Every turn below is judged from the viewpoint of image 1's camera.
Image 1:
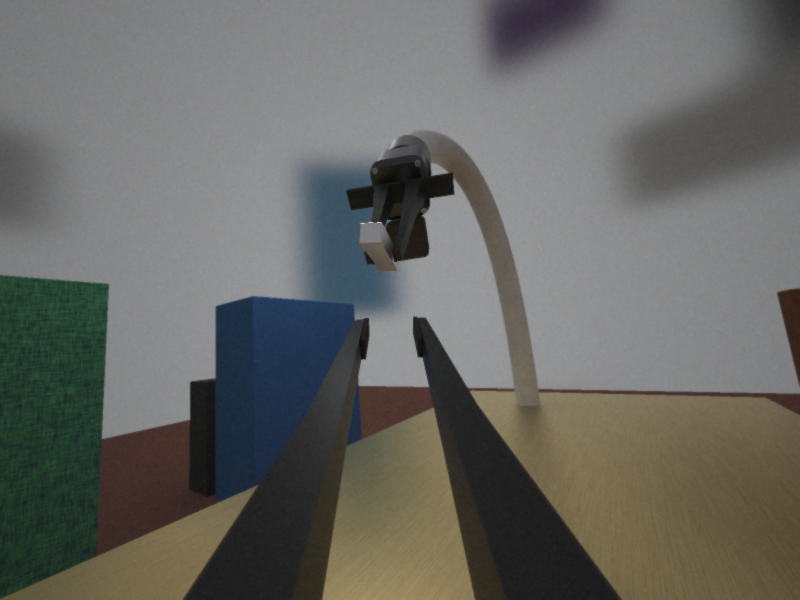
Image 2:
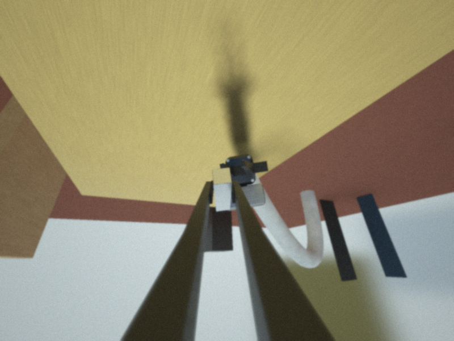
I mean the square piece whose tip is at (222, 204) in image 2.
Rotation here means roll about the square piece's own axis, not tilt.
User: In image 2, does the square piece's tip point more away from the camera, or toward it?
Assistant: Away

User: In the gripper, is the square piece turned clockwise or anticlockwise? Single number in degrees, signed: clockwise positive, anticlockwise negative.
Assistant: 5
